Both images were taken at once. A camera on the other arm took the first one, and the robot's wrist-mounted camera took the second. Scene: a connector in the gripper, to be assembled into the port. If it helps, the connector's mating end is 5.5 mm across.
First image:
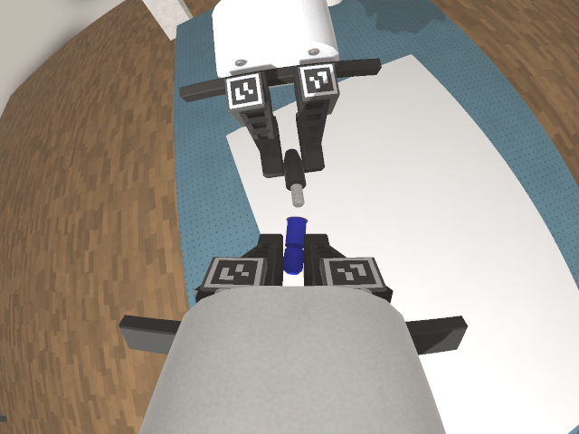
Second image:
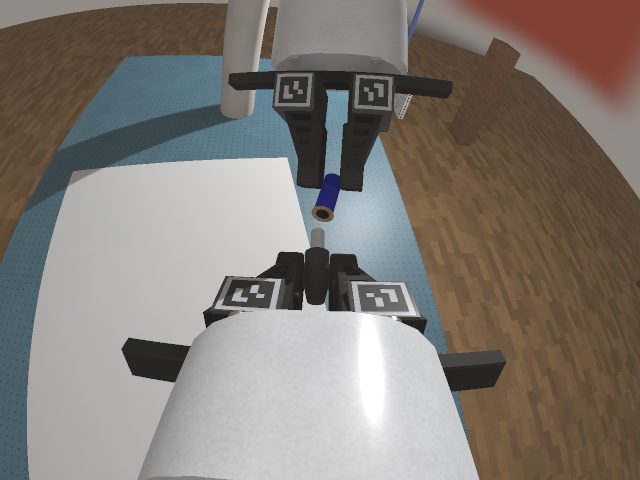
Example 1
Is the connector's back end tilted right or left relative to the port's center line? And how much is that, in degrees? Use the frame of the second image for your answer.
right, 13°

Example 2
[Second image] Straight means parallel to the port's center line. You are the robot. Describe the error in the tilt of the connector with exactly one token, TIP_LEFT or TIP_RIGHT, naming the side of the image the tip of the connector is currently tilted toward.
TIP_LEFT

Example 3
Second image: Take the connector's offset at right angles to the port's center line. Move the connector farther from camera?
No

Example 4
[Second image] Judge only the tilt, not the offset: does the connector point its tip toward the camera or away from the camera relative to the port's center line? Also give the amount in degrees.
toward, 4°

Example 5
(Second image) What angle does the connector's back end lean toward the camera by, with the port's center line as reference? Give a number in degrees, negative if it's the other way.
-4

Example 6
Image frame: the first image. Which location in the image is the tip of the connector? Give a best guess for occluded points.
(298, 205)

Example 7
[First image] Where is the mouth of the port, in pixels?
(297, 220)

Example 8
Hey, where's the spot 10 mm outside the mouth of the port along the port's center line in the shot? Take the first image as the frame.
(298, 200)

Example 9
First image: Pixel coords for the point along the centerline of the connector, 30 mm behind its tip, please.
(291, 155)

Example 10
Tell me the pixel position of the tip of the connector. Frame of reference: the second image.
(318, 230)

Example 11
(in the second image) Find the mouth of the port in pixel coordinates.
(322, 214)

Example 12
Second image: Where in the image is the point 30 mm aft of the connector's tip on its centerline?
(315, 298)

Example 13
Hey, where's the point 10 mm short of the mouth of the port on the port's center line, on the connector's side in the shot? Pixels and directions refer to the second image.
(317, 231)

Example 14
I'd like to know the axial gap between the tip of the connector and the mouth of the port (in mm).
7.9 mm

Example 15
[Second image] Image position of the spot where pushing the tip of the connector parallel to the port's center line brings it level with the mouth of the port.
(322, 216)

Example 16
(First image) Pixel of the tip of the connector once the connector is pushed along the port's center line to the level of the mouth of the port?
(297, 221)
